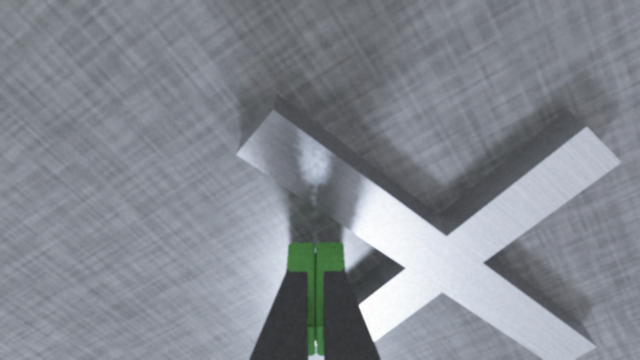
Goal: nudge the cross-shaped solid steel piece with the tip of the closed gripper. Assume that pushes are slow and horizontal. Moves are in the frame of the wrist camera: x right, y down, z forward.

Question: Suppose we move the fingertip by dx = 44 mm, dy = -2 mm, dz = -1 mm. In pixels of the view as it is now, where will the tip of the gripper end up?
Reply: [456, 250]

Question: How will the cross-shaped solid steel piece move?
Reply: It slides along with almost no turn.
